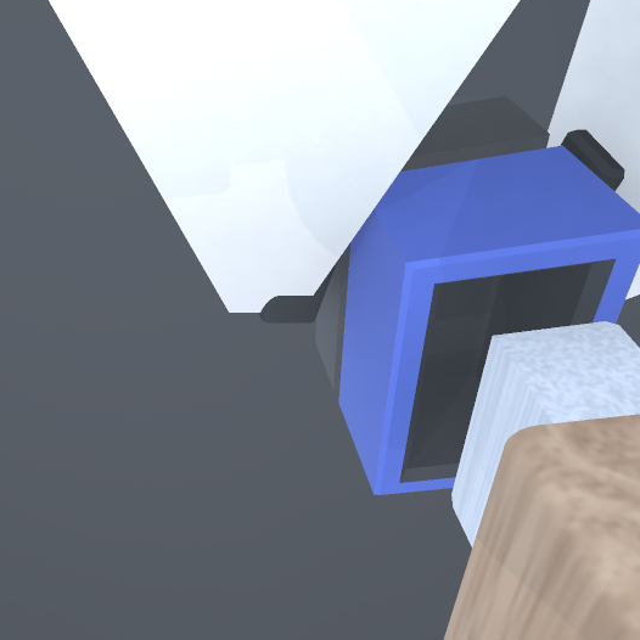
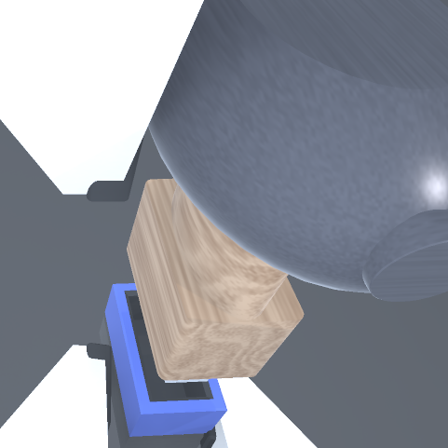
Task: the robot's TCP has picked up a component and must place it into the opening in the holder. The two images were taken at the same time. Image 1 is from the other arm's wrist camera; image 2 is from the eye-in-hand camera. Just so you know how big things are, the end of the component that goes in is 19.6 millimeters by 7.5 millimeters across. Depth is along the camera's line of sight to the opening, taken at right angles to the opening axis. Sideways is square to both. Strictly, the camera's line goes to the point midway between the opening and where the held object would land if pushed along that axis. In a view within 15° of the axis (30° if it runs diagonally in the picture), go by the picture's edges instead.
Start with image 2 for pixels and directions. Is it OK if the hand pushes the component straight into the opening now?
Yes. It's lined up and straight, so push it straight in.
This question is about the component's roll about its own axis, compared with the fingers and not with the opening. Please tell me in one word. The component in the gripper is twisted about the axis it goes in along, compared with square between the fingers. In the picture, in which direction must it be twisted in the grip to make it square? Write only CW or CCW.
CW
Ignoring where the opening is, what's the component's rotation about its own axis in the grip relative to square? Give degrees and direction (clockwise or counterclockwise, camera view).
2° counterclockwise
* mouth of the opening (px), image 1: [492, 387]
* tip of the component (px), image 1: [519, 418]
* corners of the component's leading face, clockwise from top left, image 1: [492, 335], [605, 321], [541, 485], [451, 494]
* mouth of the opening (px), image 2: [165, 340]
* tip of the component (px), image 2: [171, 335]
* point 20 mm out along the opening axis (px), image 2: [192, 285]
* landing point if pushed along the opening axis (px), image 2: [166, 345]
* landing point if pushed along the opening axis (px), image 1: [495, 379]
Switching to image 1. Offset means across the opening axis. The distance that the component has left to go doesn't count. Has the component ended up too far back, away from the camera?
No
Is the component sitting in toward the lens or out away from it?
in
